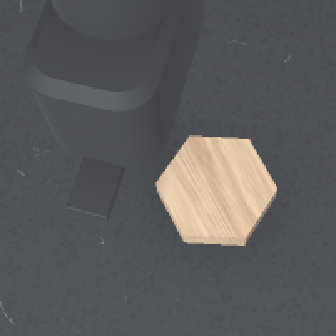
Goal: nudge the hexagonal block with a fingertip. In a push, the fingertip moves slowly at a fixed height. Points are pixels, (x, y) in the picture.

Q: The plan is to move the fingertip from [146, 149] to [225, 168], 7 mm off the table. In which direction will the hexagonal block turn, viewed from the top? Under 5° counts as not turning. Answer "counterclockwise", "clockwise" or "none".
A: clockwise
